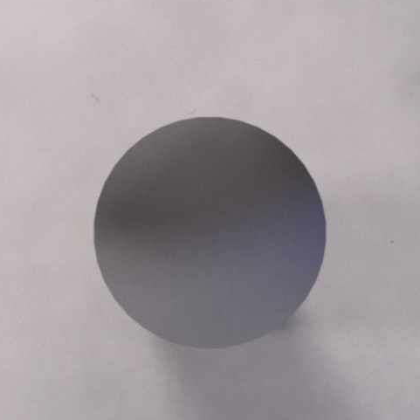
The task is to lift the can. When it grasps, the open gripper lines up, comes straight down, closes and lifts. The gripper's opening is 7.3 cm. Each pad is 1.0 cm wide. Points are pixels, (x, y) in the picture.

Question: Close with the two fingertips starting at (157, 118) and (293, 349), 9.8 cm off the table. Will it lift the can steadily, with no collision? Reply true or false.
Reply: true
